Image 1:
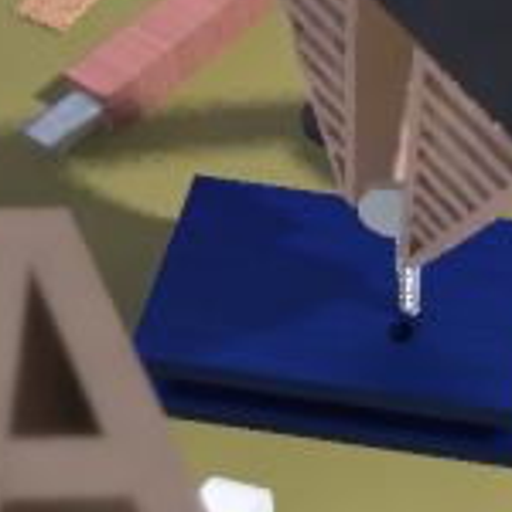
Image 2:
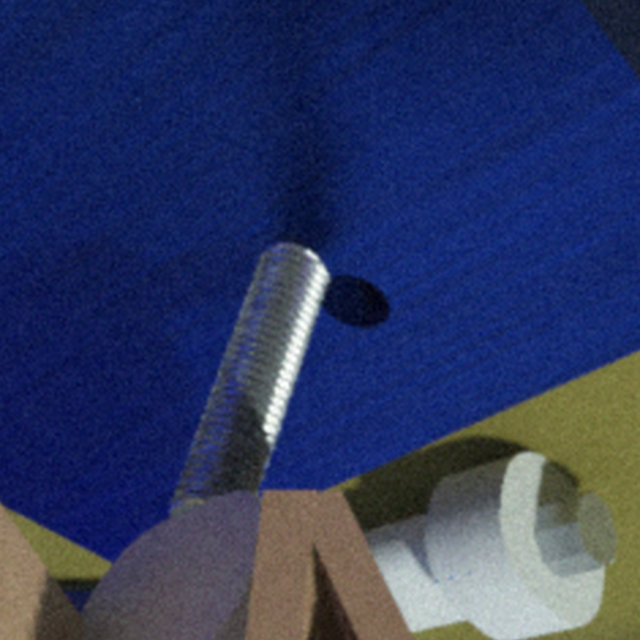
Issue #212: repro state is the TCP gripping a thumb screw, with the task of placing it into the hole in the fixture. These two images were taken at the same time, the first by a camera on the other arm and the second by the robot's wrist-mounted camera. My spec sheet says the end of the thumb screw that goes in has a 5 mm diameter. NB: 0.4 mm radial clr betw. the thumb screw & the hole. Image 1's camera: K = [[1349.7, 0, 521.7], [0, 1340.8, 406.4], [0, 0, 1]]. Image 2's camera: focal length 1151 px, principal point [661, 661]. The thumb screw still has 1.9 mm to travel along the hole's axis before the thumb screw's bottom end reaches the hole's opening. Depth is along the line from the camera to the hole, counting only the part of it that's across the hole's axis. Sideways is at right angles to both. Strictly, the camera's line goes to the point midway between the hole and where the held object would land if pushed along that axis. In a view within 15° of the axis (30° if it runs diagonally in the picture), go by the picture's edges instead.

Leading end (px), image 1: [409, 306]
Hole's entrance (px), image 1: [401, 332]
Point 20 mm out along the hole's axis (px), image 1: [399, 273]
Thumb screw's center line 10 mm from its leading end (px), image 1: [408, 276]
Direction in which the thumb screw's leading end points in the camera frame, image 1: [-0.05, 0.58, 0.81]
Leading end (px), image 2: [295, 266]
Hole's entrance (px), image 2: [354, 302]
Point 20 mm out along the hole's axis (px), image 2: [300, 507]
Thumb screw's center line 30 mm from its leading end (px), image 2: [178, 605]
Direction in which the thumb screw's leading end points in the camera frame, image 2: [0.09, -0.87, 0.48]
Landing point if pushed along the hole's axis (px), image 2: [300, 249]
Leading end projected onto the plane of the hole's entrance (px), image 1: [409, 311]

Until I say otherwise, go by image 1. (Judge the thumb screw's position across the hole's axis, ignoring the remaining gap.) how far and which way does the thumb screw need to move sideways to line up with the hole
1.9 mm left

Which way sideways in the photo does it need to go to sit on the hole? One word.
left

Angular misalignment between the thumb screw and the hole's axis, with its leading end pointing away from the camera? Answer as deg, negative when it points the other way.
-2

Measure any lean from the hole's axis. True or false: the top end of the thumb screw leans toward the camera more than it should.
False

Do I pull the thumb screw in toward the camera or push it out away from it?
Pull it in toward the camera, 5.7 mm.

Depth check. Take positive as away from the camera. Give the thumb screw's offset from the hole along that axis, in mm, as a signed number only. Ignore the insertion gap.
+5.7

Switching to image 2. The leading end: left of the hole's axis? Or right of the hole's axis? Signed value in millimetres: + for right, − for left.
-4.8

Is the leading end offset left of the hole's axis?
Yes
